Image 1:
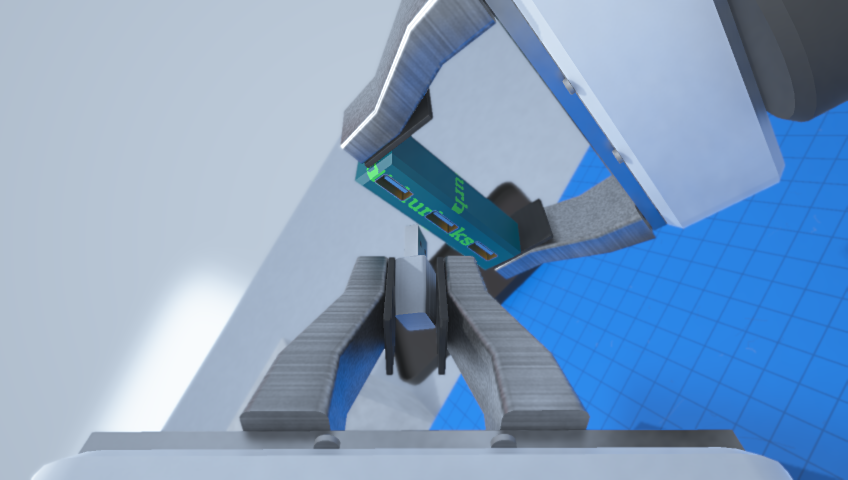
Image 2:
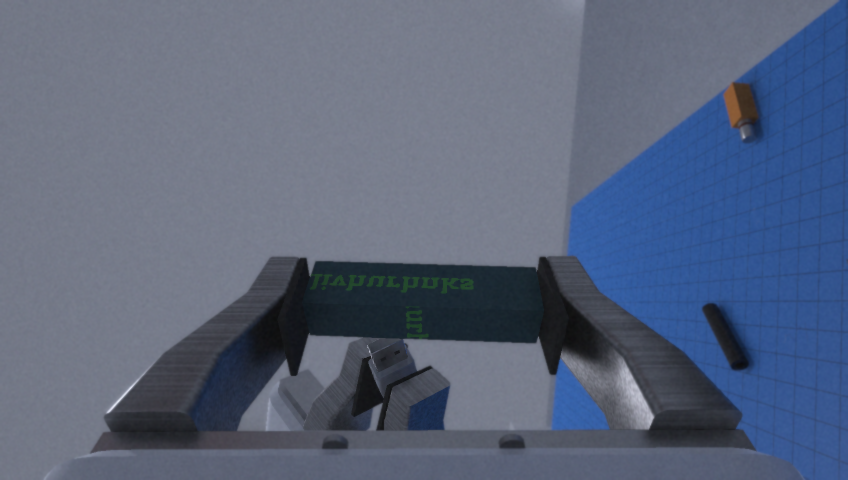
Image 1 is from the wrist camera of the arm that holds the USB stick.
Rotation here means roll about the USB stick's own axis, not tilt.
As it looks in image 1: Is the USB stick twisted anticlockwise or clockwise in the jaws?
Anticlockwise
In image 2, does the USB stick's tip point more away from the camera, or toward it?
Toward
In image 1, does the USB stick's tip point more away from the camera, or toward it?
Away
